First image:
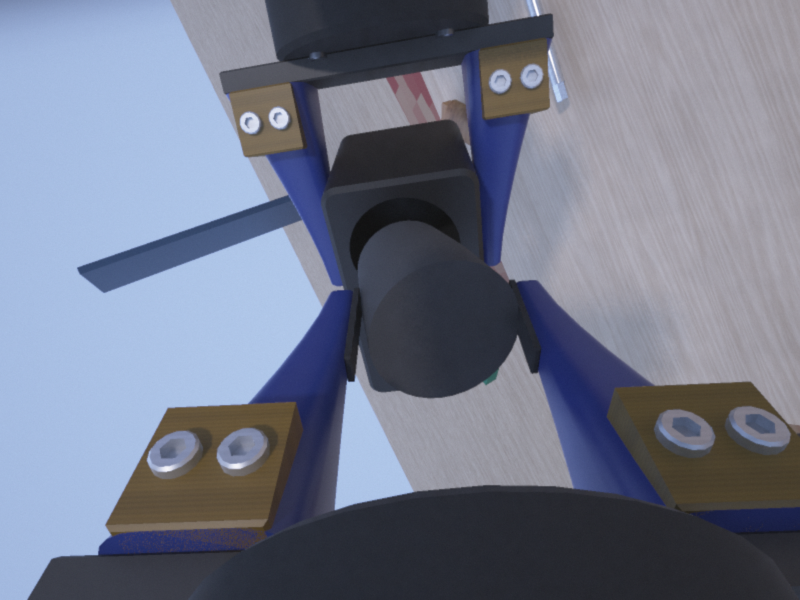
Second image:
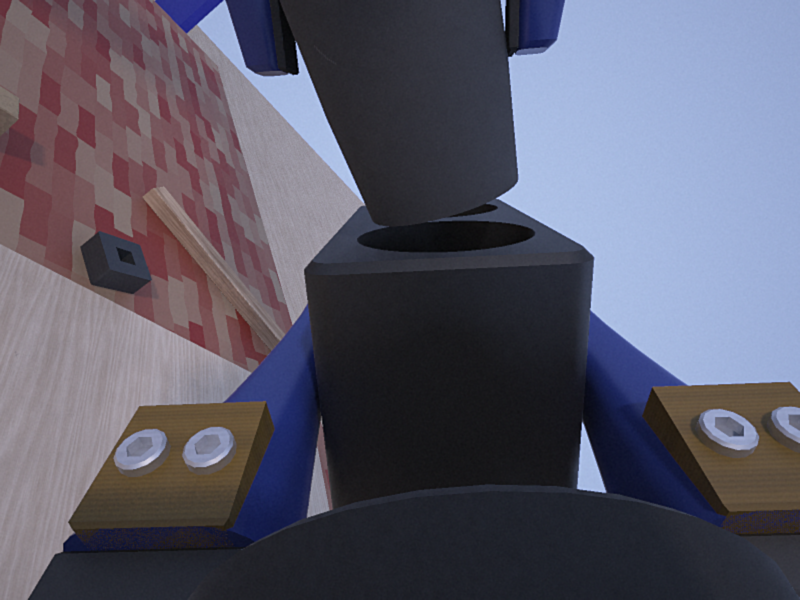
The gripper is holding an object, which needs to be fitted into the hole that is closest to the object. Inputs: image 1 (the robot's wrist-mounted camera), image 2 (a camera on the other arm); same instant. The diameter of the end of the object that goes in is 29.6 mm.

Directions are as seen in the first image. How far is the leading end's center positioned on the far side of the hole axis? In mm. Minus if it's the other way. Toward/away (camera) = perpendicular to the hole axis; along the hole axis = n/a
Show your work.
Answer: The first image: leading end at x=406, y=268, hole at x=405, y=249
The second image: leading end at x=443, y=197, hole at x=444, y=233
Let g be the gap along the axis, d the offset away from the first image's camera, and s the offset to the right in the first image
s ≈ 0.2 mm
In the first image it looks 4.9 mm out along the axis: 0.49 g + 0.87 d = 4.9
In the second image it looks 6.4 mm out along the axis: 0.99 g + 0.17 d + 0.01 s = 6.4
Solving: g = 6.1 mm, d = 2.2 mm
So: 2.2
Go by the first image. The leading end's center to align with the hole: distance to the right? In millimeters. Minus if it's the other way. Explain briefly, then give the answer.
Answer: Leading end at x=406, y=268, hole at x=405, y=249
Gap along the axis ≈ 6.1 mm
Pushed straight in, it lands at x=406, y=256
Its miss has a component of 0.8 px to the right
Scale that way ≈ 3.62 px/mm
Offset = 0.8 / 3.62 = 0.2 mm
So: -0.2
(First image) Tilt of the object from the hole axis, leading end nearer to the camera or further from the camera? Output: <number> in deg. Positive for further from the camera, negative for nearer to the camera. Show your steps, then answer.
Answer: Leading end at x=406, y=268
30 mm back along its center line: x=438, y=320
If it were straight, that would be at x=407, y=341
The difference has a component of 16.8 px nearer to the camera
At about 3.67 px/mm, that's 16.8 / 3.67 = 4.6 mm
Its tail end leans asin(4.6 / 30) = 9° that way, so its leading end points further from the camera
So: 9
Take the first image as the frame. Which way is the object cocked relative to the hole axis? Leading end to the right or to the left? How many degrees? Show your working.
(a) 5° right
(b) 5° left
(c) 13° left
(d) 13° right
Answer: Leading end at x=406, y=268
30 mm back along its center line: x=438, y=320
If it were straight, that would be at x=407, y=341
The difference has a component of 30.5 px to the right
At about 4.72 px/mm, that's 30.5 / 4.72 = 6.5 mm
Its tail end leans asin(6.5 / 30) = 13° that way, so its leading end points to the left
So: c
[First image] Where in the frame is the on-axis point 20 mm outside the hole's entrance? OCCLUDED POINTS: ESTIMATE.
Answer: x=405, y=290
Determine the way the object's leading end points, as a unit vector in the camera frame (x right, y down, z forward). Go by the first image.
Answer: [-0.21, -0.43, 0.88]
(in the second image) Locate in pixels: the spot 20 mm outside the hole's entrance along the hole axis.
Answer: x=441, y=110
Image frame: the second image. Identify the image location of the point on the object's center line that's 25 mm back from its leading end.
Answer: x=401, y=40
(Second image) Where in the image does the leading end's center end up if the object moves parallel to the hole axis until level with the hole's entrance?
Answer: x=443, y=231
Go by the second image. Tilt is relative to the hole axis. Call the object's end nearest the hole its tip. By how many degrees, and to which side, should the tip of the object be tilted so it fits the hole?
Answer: 13° to the left
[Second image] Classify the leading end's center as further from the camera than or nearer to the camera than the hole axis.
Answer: further
